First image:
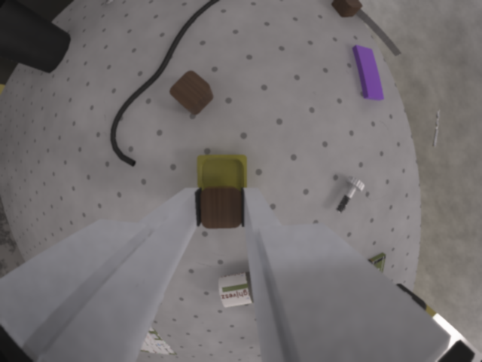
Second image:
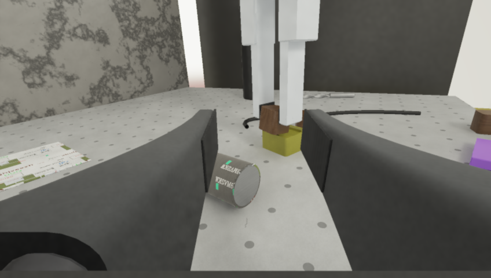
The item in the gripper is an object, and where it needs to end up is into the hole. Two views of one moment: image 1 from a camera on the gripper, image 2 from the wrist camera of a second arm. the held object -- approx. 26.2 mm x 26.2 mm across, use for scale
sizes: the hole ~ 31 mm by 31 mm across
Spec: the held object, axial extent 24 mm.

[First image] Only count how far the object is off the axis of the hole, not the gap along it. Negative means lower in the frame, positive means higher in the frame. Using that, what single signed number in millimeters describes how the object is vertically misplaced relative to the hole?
-17 mm
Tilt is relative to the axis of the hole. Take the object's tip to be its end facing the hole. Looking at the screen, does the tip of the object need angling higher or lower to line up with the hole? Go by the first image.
Higher
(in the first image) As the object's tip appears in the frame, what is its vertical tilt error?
Tip tilted down
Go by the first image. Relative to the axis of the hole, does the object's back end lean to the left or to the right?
Right
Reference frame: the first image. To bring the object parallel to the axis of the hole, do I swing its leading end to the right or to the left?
Right
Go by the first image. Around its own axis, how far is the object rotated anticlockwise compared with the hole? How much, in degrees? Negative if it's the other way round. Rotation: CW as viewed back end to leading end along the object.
0
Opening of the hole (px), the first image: (221, 179)
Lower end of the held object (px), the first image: (220, 203)
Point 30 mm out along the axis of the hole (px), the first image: (218, 186)
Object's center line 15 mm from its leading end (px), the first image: (220, 206)
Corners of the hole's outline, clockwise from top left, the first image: (201, 159), (242, 159), (242, 199), (202, 199)
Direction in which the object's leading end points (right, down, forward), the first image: [-0.14, -0.02, 0.99]
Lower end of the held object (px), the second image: (273, 130)
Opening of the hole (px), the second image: (284, 130)
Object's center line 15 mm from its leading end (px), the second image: (275, 116)
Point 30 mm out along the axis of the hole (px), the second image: (285, 104)
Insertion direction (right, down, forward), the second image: [0.05, 0.94, 0.35]
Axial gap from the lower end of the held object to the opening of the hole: 0.004 m
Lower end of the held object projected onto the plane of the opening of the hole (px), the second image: (273, 133)
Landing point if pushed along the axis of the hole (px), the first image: (221, 201)
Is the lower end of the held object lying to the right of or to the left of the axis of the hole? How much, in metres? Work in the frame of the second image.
0.013 m left
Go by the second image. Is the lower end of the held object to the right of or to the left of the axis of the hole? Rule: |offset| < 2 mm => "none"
Left
